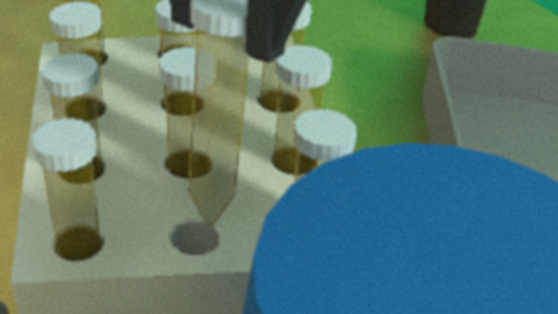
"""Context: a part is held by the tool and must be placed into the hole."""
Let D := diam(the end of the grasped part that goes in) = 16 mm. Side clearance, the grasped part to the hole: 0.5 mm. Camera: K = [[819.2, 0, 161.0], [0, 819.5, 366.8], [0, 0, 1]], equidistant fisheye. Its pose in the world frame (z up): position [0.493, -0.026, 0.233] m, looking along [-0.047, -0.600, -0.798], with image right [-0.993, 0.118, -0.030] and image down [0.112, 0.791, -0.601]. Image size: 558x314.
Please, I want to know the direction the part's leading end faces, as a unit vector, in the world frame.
[0.05, 0.04, -1.00]
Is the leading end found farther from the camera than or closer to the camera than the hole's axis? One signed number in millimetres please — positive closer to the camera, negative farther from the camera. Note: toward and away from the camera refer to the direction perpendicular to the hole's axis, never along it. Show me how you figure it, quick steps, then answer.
Leading end at (209, 222), hole at (195, 236)
Gap along the axis ≈ 5.0 mm
Pushed straight in, it lands at (209, 232)
Its miss has a component of 4.4 px farther from the camera
Scale that way ≈ 1.95 px/mm
Offset = 4.4 / 1.95 = 2.3 mm
=> -2.3
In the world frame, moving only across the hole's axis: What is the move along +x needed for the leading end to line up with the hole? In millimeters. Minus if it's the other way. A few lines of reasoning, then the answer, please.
Move right ≈ -4.9 mm, along [-0.99, 0.16, 0.00]
Move farther from the camera ≈ -2.2 mm, along [-0.16, -0.99, 0.00]
x: -4.9 × -0.99 + -2.2 × -0.16 = 5.2 mm
=> 5.2
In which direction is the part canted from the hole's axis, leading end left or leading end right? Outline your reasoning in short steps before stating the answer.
Leading end at (209, 222)
50 mm back along its center line: (218, 100)
If it were straight, that would be at (211, 104)
The difference has a component of 7.8 px right
At about 3.24 px/mm, that's 7.8 / 3.24 = 2.4 mm
Its rear end leans asin(2.4 / 50) = 3° that way, so its leading end points left
=> left
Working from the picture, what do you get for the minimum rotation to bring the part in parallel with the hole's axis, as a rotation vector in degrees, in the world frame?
[-2, 3, 0]
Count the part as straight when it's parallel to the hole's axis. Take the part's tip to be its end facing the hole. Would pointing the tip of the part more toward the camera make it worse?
Yes
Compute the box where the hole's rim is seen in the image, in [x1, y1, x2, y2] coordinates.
[171, 220, 219, 253]
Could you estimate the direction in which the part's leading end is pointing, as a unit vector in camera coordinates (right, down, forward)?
[-0.02, 0.63, 0.77]
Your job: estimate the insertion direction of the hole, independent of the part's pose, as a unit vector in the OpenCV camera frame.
[0.03, 0.60, 0.80]
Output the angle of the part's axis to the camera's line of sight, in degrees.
50 degrees
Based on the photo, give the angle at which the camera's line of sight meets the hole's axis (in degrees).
46 degrees
